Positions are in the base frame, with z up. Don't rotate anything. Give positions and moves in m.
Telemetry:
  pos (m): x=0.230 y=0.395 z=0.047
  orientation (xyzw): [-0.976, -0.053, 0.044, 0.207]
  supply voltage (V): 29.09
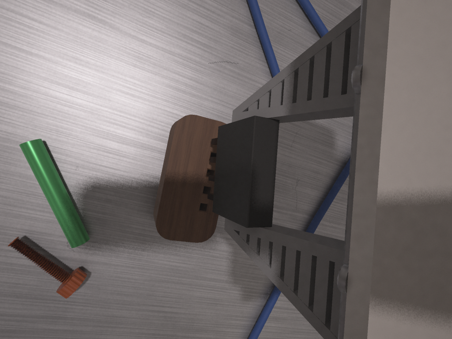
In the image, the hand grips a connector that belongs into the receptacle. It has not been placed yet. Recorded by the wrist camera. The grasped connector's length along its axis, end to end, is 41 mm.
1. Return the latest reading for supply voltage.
29.09 V
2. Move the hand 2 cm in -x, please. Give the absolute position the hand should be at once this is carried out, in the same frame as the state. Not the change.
x=0.210 y=0.395 z=0.047
